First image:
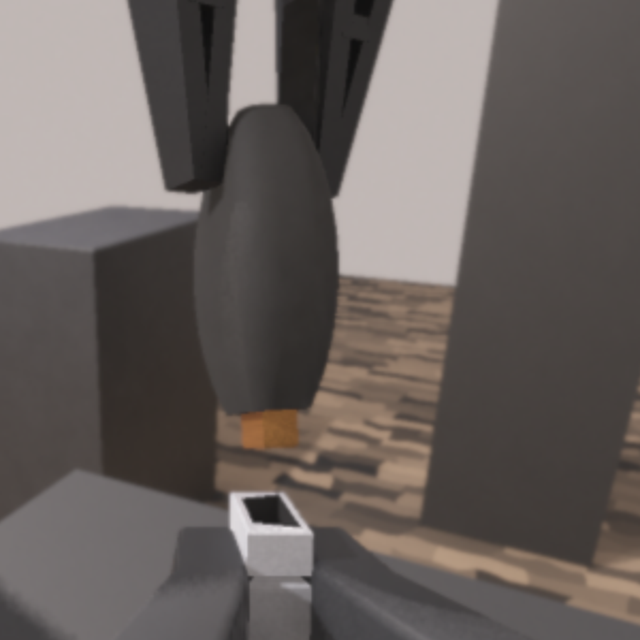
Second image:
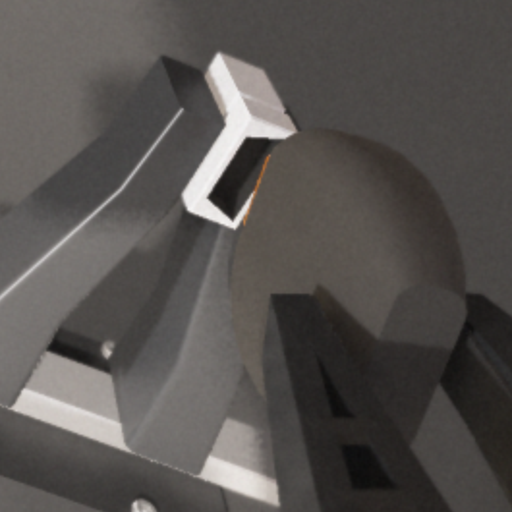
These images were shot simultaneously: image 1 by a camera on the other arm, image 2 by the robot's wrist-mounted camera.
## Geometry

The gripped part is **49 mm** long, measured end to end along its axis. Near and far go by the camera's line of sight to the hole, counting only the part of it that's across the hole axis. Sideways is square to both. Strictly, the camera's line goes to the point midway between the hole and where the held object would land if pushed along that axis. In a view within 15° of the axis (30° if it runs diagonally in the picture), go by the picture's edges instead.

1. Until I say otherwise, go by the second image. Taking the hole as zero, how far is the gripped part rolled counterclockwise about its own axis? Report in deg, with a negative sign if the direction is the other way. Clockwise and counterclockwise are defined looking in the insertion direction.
8
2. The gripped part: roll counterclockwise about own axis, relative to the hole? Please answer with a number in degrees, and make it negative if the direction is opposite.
8
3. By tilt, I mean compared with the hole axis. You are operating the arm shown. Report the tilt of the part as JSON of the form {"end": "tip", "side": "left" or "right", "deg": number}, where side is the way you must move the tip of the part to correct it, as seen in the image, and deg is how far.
{"end": "tip", "side": "right", "deg": 6}
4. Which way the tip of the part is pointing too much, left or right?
It points too much to the left.
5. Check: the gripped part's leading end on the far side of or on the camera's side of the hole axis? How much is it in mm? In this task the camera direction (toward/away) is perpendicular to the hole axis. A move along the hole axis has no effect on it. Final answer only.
Camera's side, 1.8 mm
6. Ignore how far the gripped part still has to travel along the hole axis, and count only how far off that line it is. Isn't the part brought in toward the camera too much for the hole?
Yes
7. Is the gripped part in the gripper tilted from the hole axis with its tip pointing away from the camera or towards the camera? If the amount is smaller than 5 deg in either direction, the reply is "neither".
Away
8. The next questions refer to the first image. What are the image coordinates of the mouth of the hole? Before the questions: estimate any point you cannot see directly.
(268, 509)
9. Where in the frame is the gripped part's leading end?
(267, 447)
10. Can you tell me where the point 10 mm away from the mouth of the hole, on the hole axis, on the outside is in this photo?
(269, 445)
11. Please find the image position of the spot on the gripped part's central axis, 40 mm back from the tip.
(252, 193)
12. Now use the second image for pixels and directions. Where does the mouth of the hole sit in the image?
(243, 174)
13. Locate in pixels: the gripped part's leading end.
(268, 192)
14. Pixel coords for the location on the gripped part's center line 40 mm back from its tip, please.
(371, 327)
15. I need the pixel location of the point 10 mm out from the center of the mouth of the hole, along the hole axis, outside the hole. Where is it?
(258, 210)
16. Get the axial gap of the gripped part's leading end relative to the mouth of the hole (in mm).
9.0 mm
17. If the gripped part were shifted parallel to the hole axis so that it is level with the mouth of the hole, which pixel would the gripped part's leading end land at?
(253, 160)
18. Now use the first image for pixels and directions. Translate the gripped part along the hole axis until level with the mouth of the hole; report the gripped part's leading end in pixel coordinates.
(266, 504)
